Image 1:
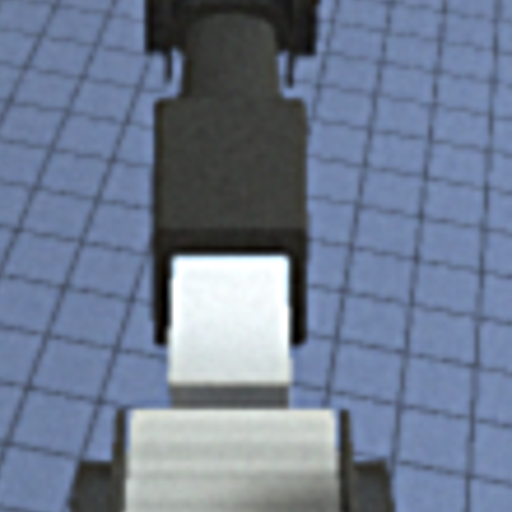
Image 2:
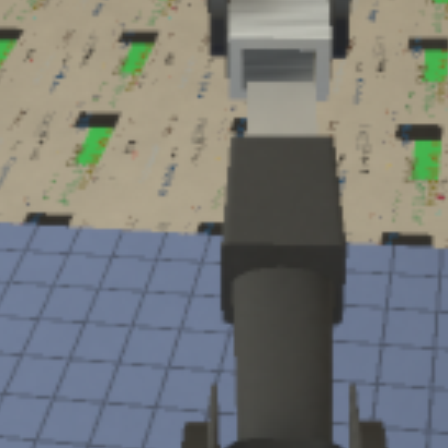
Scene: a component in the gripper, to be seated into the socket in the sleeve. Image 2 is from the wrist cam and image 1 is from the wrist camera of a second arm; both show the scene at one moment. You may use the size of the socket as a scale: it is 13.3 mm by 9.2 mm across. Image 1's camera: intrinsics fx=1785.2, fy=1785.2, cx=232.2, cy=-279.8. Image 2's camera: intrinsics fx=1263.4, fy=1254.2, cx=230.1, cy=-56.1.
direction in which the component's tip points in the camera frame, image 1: [0.00, 0.34, -0.94]
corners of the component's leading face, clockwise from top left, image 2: [249, 81], [313, 82], [312, 114], [249, 113]
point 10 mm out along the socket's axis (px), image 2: [279, 104]
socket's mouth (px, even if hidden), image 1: [232, 472]
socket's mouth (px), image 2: [278, 69]
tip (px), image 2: [280, 97]
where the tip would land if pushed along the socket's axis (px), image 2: [280, 70]
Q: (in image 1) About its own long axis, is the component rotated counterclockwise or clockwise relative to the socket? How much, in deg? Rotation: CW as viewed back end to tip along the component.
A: 0 deg
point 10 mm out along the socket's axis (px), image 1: [232, 397]
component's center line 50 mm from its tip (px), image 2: [283, 319]
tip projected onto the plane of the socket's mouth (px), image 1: [229, 474]
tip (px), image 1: [229, 414]
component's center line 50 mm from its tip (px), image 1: [230, 128]
